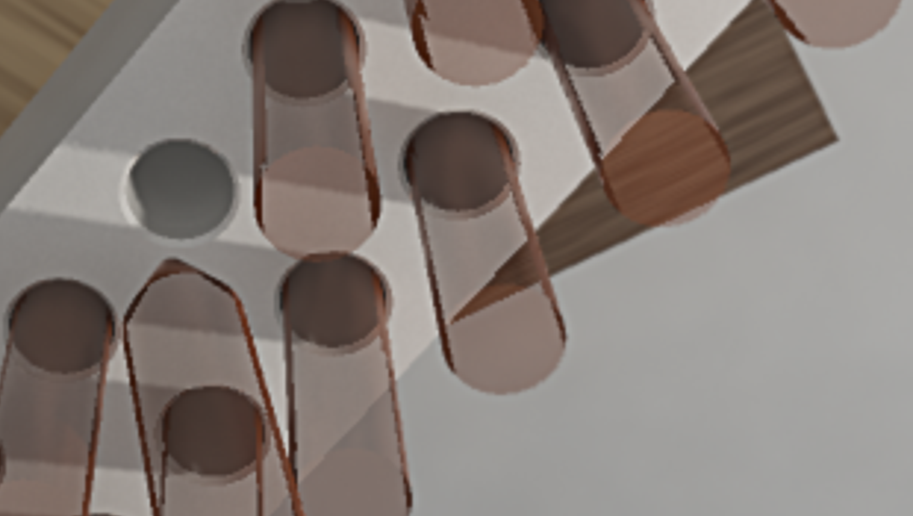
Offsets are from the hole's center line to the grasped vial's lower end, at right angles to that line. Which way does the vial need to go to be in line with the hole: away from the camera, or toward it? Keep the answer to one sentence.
It needs to go away from the camera.
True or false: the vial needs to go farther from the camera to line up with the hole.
True
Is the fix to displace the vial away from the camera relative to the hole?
Yes
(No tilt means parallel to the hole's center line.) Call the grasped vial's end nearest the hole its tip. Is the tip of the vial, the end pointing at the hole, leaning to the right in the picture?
No
